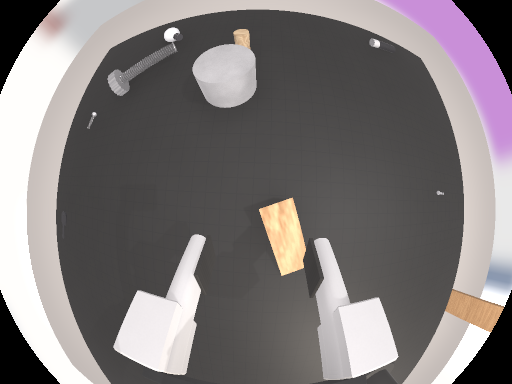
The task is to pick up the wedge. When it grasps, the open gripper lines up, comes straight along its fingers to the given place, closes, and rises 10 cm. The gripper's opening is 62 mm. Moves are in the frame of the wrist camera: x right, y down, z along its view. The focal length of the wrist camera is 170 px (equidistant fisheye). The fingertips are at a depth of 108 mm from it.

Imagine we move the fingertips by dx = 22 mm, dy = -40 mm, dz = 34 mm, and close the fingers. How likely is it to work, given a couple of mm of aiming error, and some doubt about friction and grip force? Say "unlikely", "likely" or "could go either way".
unlikely

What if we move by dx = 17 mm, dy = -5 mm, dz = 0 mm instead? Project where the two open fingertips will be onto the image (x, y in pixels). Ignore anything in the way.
[238, 241] and [329, 241]

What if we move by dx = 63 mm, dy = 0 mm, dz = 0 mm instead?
[307, 246] and [378, 240]

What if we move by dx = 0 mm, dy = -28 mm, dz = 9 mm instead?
[215, 205] and [303, 207]

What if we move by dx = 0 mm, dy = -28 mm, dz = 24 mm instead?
[219, 203] and [298, 205]

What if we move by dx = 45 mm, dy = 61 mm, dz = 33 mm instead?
[273, 294] and [334, 290]

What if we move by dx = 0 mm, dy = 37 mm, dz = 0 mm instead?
[217, 291] and [301, 294]

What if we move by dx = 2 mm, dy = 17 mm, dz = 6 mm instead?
[219, 265] and [303, 267]
